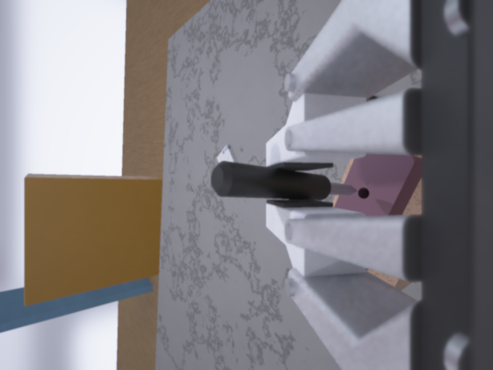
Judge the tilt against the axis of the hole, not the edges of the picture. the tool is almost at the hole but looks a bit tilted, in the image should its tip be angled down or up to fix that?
its tip should be angled up.

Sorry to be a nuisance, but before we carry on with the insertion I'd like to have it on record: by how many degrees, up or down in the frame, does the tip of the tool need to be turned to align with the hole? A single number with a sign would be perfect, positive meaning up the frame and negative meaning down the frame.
+3°

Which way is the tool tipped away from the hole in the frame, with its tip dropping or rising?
dropping

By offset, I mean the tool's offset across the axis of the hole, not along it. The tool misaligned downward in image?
No

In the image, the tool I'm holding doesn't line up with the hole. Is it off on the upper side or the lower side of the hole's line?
upper

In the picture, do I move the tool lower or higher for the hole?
Move it lower in the picture.
